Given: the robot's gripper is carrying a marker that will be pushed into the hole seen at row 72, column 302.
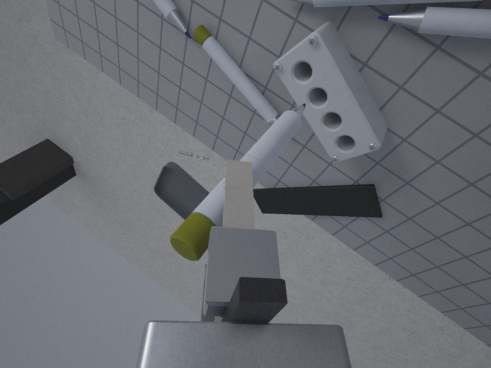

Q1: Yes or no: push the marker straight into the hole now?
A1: No. Shift the marker 14 mm to the left and 12 mm toward the top of the picture. Then slide it straight in.
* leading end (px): [304, 104]
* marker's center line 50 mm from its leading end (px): [278, 135]
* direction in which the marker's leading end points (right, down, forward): [0.48, -0.60, 0.64]
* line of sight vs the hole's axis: 27 degrees
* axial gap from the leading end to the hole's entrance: 26 mm
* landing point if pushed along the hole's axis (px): [316, 90]
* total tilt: 2 degrees
